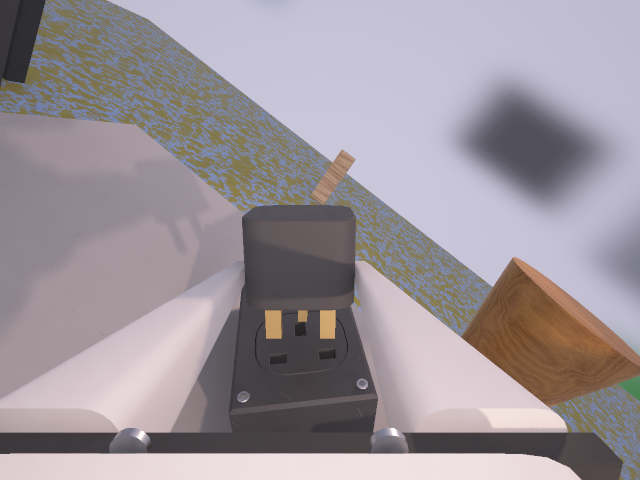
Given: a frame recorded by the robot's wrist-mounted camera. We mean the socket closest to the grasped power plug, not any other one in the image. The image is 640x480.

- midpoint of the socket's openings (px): (301, 340)
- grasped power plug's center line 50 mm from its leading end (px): (300, 214)
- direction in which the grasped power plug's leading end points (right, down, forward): [0.00, 0.97, 0.24]
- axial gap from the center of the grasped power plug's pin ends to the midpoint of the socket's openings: 12.7 mm
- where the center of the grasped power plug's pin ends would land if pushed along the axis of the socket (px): (302, 346)
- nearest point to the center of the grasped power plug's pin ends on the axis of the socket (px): (300, 320)
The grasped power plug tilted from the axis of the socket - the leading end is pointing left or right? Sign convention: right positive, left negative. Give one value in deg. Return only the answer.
-1
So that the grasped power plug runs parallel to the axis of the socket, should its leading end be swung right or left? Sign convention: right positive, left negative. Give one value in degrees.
1
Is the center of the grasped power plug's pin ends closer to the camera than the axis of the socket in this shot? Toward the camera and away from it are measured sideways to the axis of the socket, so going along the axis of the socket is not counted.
yes
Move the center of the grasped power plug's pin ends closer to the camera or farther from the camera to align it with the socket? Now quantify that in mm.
farther, 3.7 mm
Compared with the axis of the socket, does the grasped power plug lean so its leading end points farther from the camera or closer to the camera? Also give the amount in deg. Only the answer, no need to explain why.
closer, 17°
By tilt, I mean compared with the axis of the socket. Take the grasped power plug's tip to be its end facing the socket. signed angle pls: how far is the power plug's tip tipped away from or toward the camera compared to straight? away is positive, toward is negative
-17°
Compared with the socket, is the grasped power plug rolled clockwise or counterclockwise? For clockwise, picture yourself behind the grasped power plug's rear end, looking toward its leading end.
clockwise
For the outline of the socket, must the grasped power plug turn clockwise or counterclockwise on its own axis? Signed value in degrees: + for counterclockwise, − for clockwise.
7
